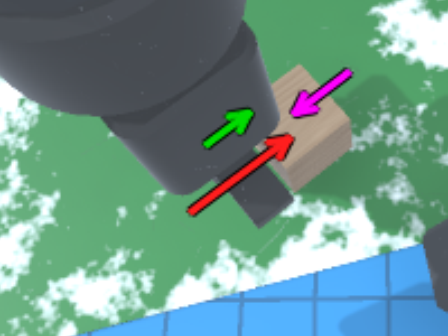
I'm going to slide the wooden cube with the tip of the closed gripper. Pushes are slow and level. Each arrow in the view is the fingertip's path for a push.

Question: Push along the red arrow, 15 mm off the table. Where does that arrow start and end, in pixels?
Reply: From (191, 211) to (288, 139)

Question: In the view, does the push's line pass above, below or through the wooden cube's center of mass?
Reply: Through it

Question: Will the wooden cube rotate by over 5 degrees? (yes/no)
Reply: no
